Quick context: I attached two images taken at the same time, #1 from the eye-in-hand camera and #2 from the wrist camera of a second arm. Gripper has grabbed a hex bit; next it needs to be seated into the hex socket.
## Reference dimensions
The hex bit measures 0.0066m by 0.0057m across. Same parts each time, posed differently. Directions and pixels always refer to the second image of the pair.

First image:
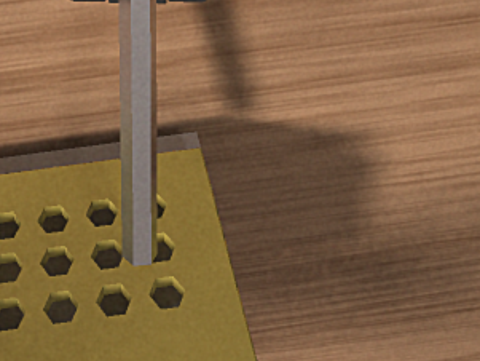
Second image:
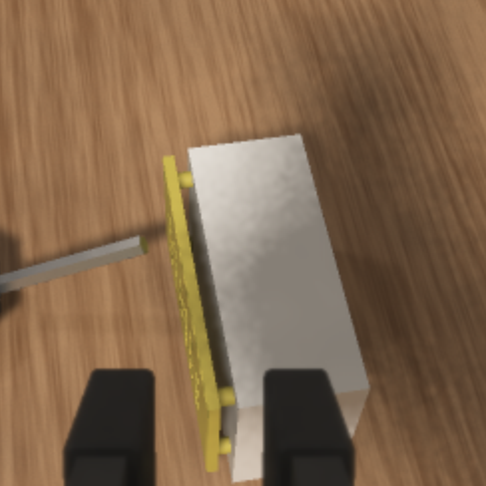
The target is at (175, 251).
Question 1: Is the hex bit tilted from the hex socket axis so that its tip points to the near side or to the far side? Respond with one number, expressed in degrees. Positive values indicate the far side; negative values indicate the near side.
-23
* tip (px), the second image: (144, 244)
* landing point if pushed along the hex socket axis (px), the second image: (172, 240)

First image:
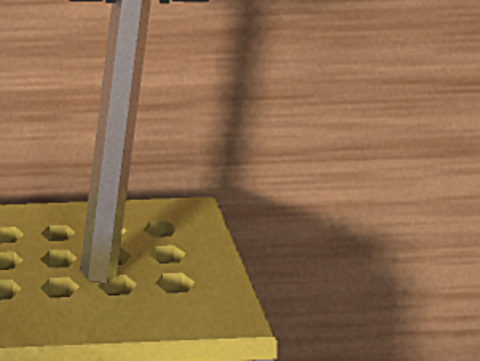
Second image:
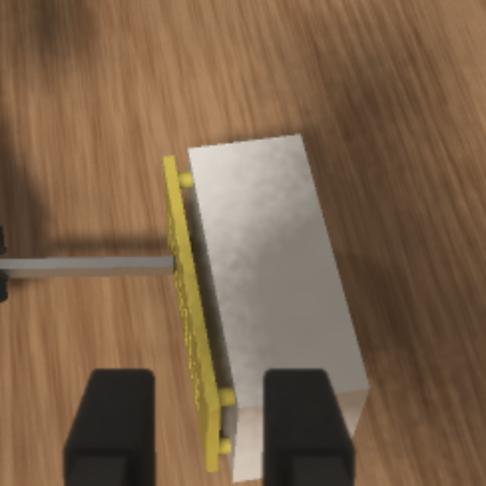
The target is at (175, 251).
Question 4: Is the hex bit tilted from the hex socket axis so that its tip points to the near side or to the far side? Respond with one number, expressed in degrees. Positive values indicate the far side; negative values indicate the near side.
-4
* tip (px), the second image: (175, 265)
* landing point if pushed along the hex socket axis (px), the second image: (176, 264)

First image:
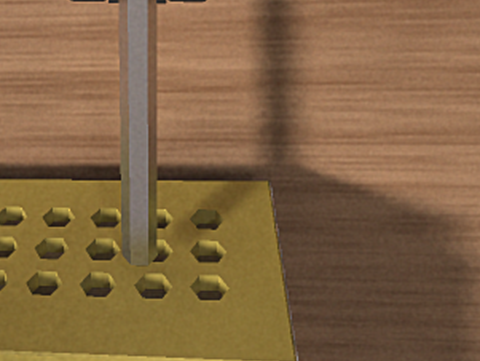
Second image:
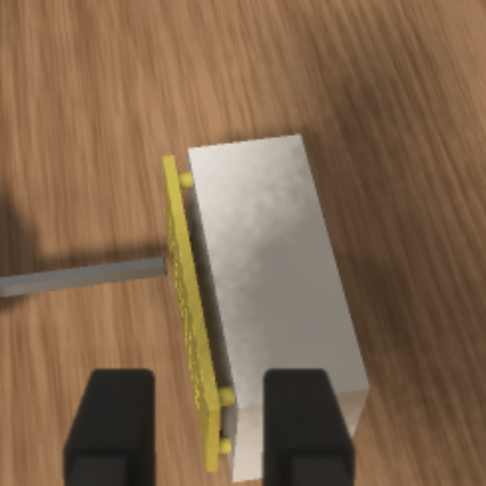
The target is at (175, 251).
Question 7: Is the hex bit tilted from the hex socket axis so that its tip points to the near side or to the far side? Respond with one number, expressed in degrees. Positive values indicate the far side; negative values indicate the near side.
-5
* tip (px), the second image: (165, 266)
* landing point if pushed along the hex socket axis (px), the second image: (176, 264)

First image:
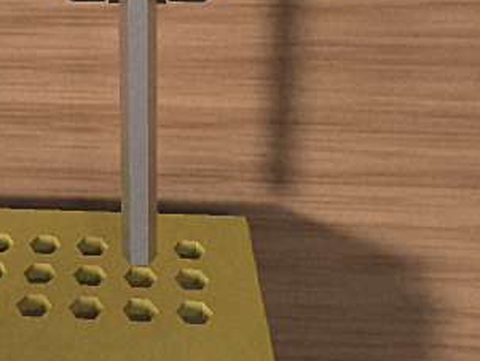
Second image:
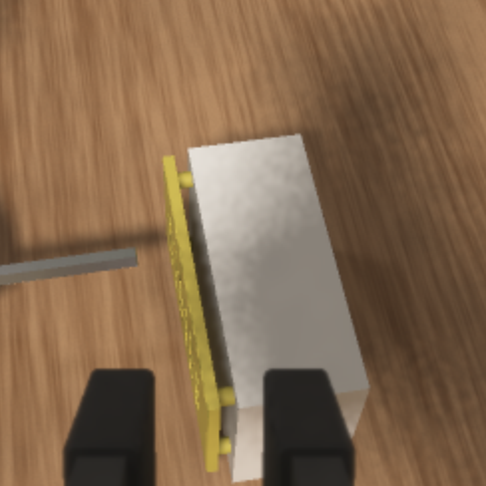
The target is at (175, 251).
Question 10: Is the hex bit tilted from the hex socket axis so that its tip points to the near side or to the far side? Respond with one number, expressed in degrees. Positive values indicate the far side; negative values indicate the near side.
0
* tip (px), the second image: (137, 256)
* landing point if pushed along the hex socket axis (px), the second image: (175, 251)

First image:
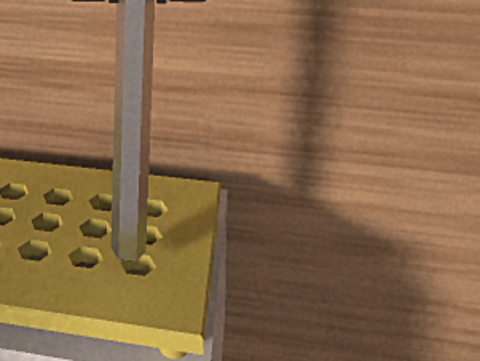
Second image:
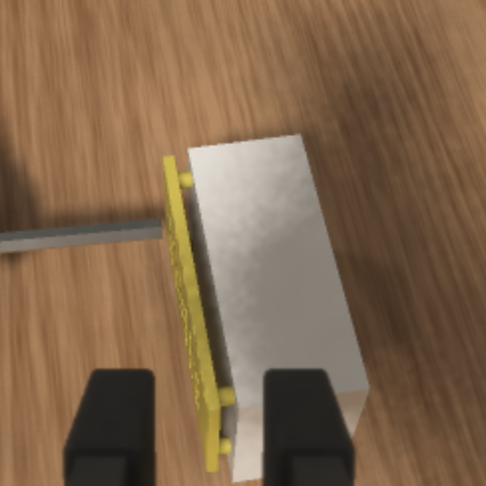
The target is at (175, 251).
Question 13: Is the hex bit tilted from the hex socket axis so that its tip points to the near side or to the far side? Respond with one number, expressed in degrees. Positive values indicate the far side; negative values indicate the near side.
0
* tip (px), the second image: (161, 228)
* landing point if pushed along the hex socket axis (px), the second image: (171, 227)

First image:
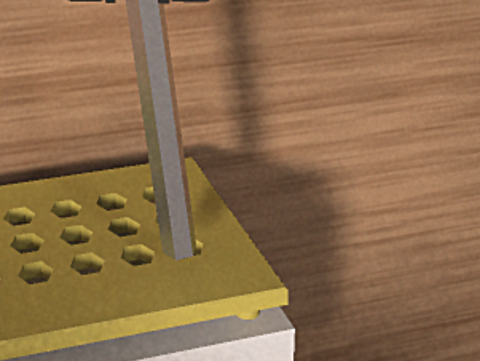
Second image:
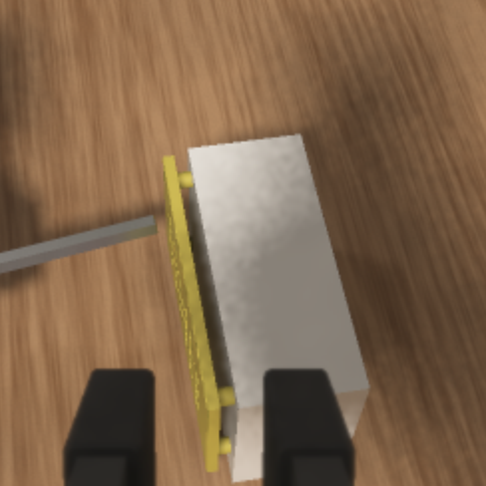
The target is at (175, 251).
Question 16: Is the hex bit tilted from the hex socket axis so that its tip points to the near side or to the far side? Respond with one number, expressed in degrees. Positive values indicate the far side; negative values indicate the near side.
4
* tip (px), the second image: (155, 224)
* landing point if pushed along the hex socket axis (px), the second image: (171, 222)
